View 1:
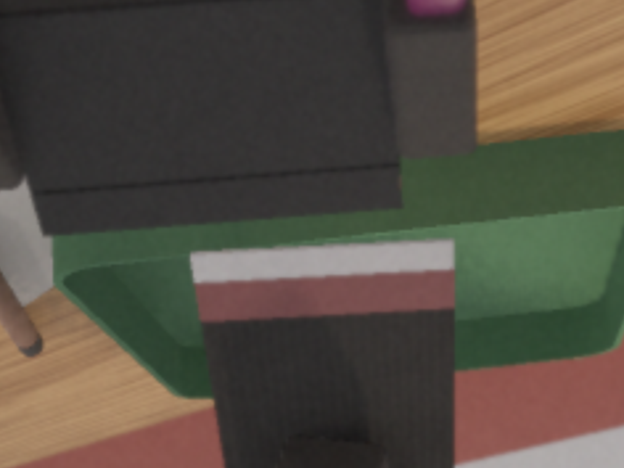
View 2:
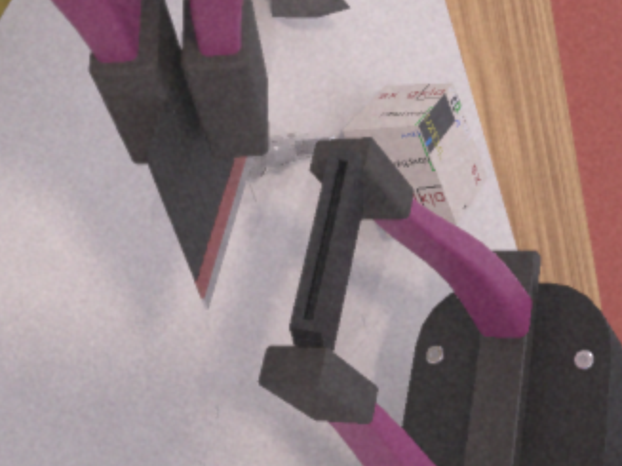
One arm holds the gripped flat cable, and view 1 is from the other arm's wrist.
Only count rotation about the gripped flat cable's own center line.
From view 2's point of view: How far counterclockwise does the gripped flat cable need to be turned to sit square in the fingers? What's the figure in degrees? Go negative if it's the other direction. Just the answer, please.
14.9
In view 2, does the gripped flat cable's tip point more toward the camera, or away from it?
away
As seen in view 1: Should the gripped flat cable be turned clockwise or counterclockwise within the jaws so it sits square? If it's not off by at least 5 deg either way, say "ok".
clockwise
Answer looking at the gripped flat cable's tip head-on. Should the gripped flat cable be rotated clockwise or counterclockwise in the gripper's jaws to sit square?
clockwise
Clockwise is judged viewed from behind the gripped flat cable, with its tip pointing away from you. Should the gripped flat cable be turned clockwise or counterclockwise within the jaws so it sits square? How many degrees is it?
counterclockwise, 14.9 deg
